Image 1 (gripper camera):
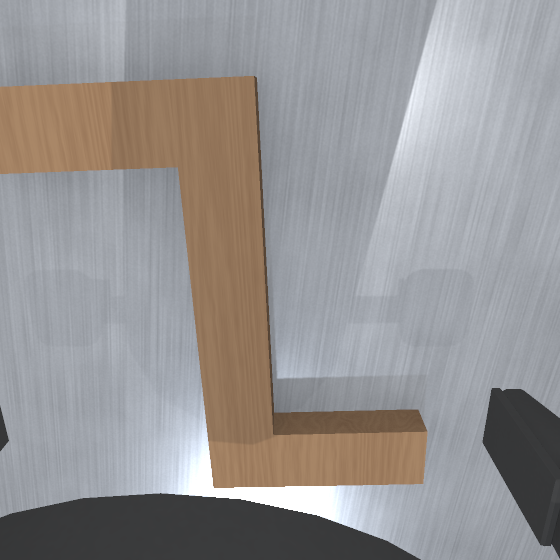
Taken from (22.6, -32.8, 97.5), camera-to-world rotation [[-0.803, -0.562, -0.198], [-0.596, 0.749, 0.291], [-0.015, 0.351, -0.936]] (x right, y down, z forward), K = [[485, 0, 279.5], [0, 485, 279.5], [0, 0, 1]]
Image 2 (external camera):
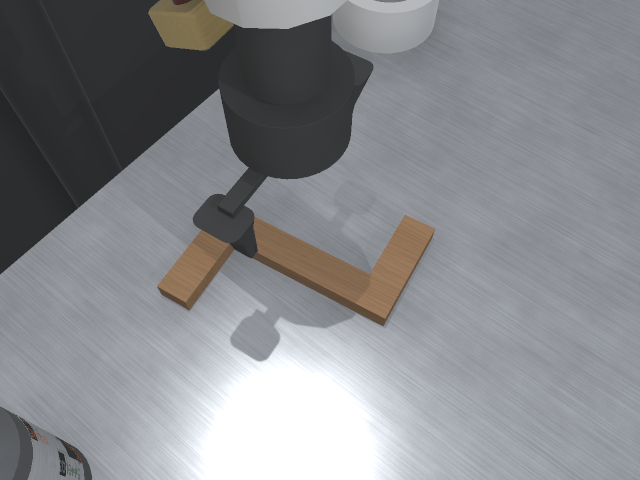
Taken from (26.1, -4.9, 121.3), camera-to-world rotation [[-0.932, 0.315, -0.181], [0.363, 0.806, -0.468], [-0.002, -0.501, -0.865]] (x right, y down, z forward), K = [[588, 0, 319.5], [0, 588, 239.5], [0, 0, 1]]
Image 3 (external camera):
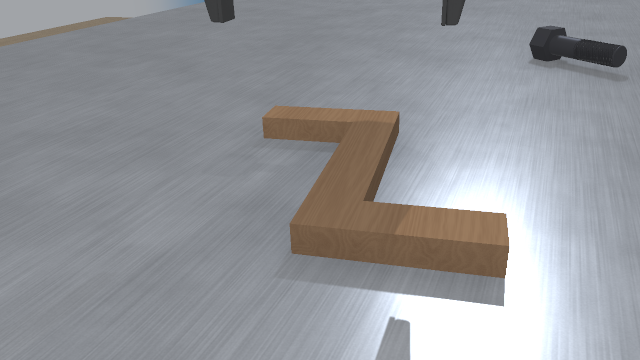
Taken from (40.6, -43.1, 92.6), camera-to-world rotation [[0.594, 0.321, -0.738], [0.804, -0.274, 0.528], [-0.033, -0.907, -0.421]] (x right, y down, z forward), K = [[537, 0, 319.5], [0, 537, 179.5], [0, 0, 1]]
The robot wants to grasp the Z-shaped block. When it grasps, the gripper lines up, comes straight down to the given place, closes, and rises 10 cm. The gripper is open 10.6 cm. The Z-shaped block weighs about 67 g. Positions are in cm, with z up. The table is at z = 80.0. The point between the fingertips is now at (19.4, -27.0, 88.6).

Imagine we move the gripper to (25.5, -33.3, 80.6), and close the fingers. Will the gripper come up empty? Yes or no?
Yes

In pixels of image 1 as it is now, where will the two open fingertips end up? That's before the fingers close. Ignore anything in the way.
(53, 24) and (393, 21)

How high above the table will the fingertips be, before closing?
0.6 cm
